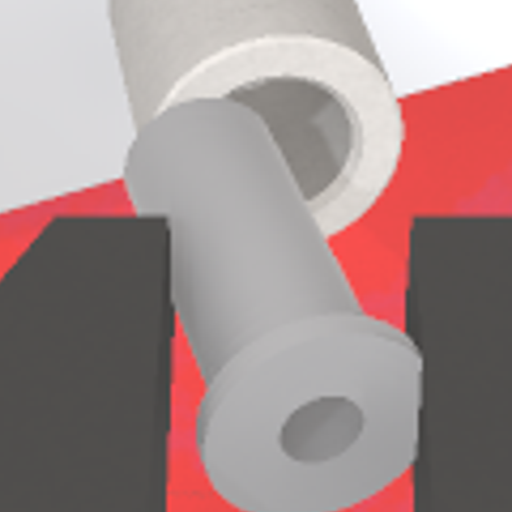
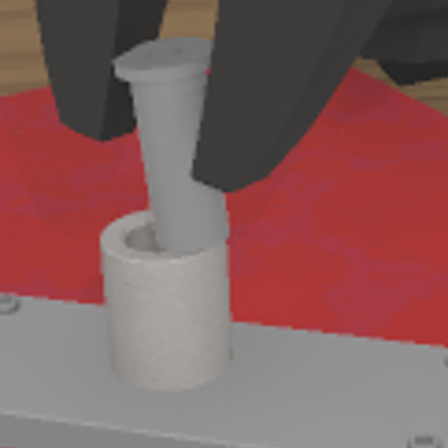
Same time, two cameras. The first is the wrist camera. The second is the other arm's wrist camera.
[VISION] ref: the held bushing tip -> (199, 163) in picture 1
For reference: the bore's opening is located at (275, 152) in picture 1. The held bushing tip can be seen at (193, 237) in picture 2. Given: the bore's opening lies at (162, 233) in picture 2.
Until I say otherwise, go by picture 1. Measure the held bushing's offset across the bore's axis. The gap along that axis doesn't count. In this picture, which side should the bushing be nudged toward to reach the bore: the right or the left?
It should be nudged toward the right.
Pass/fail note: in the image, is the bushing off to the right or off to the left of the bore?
Off to the left
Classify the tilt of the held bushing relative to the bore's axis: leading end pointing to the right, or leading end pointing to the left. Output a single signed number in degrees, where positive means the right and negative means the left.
-6
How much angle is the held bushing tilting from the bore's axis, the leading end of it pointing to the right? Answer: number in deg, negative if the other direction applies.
-6
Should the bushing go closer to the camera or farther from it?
Farther
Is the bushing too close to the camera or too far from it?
Too close
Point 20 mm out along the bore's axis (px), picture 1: (328, 316)
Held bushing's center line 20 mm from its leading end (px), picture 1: (274, 325)
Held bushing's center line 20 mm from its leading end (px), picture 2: (174, 119)
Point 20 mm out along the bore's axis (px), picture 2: (154, 118)
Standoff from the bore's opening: 0.8 mm
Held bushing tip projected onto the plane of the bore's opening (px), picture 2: (193, 241)
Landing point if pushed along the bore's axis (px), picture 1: (197, 157)
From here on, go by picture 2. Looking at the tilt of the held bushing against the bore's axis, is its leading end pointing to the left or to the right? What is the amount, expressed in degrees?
5 degrees right
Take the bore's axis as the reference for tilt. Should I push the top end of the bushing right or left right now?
Right
